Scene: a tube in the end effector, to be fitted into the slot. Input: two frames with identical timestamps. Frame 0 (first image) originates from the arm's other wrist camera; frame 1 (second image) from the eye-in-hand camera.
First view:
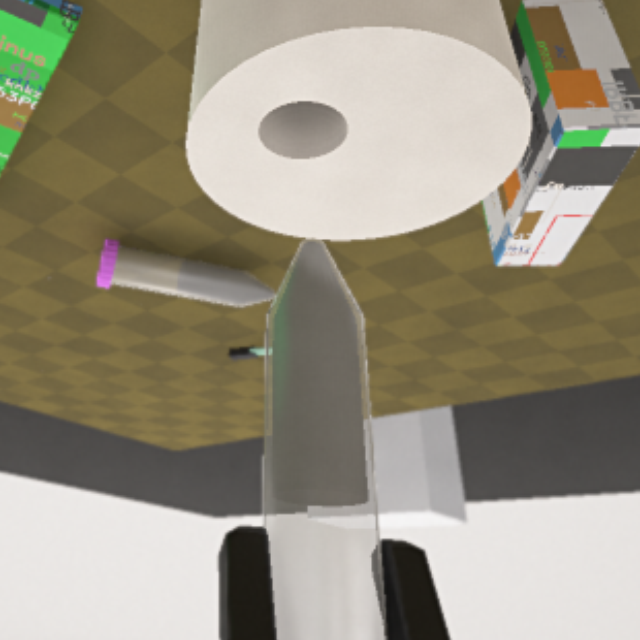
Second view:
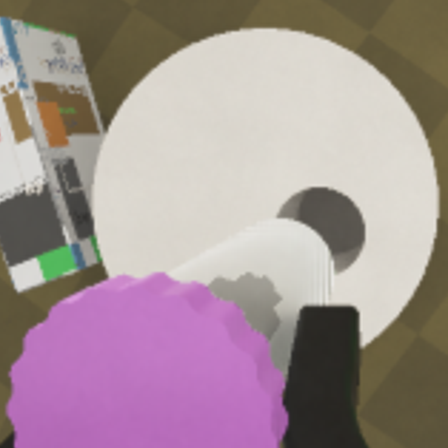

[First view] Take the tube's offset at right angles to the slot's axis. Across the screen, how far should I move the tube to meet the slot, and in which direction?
1.6 mm to the left

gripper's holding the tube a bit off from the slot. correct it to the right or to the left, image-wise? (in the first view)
to the left
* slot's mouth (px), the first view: (302, 131)
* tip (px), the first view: (312, 243)
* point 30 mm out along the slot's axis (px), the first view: (304, 228)
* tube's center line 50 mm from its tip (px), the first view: (318, 471)
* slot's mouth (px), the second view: (319, 232)
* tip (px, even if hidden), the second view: (293, 258)
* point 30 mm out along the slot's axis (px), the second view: (303, 249)
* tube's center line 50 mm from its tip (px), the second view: (244, 309)
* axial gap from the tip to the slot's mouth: 34.7 mm
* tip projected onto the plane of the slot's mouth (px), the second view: (314, 237)
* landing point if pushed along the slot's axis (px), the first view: (308, 129)
